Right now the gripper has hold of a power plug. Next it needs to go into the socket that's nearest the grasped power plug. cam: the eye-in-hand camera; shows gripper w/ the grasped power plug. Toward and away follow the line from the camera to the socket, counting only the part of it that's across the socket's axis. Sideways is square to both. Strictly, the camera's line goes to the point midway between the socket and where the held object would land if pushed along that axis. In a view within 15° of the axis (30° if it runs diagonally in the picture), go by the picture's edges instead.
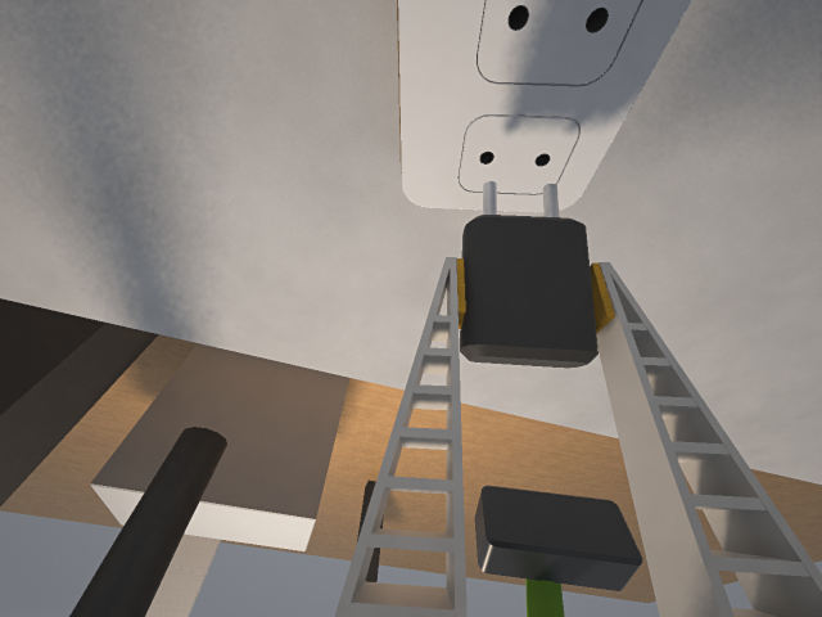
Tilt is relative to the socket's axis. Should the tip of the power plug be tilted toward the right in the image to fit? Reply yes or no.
no
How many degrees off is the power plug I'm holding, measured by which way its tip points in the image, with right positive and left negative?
6.3°
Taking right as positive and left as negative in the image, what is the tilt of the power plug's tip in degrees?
6.3°
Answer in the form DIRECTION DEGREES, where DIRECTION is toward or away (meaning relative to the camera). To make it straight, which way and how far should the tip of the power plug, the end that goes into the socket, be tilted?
away 12.6
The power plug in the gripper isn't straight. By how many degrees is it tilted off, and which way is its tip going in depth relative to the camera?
12.6°, tip toward the camera
